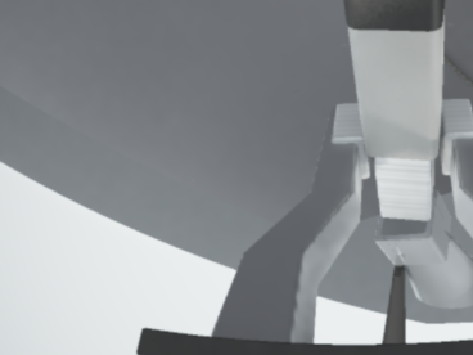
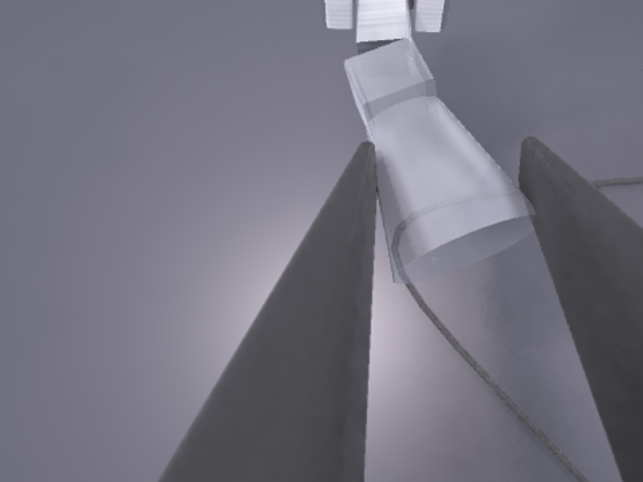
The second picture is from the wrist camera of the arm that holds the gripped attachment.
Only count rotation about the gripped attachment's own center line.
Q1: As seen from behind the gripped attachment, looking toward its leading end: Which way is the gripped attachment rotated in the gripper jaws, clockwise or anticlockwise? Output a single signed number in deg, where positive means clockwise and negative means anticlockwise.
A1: -6
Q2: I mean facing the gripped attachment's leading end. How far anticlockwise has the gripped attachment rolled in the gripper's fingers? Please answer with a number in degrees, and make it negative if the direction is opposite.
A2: -6
